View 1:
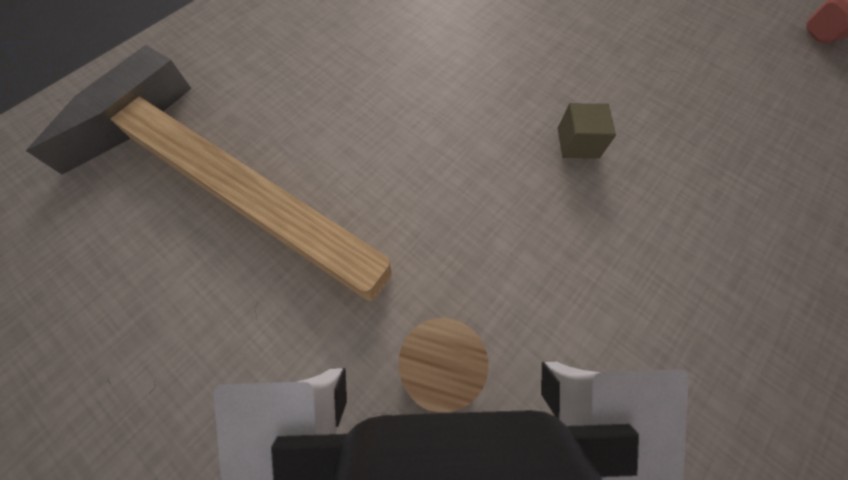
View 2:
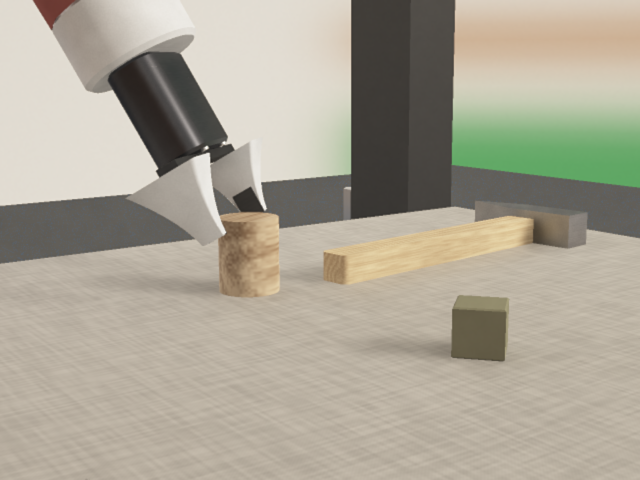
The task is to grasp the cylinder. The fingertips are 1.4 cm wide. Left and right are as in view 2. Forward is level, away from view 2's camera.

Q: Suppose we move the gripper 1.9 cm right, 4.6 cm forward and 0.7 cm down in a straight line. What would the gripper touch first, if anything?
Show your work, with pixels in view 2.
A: Path of the gripper's tip: [237, 226] to [273, 224]
Height above the table: 3.9 cm to 3.2 cm
After 2.4 cm, a finger hits the cylinder at [240, 222].
Answer: The cylinder
